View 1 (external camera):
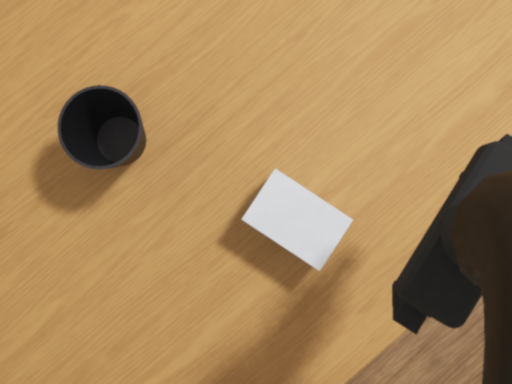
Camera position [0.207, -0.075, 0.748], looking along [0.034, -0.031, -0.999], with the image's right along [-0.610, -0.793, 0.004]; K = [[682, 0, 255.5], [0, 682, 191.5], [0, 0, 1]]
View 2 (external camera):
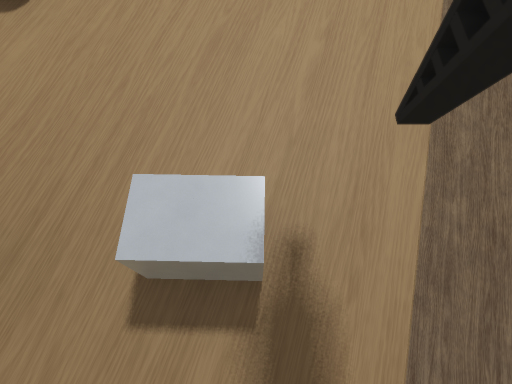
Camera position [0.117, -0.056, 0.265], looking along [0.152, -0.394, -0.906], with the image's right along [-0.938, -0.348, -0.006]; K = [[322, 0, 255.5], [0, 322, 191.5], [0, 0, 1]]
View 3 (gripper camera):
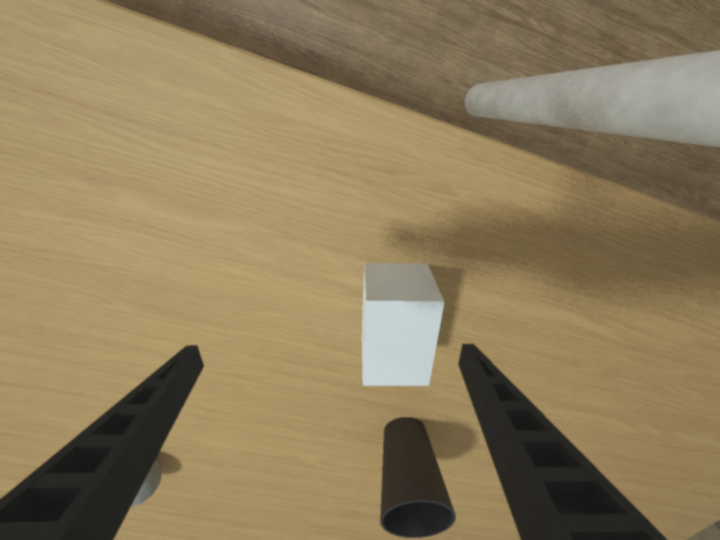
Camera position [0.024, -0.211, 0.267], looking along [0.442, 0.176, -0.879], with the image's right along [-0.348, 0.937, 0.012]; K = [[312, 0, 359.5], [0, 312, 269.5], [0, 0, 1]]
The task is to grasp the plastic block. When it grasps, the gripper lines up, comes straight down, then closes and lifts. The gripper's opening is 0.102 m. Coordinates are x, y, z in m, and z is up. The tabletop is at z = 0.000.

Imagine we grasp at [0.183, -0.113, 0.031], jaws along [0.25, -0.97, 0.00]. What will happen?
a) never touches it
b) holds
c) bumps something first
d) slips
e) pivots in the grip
b
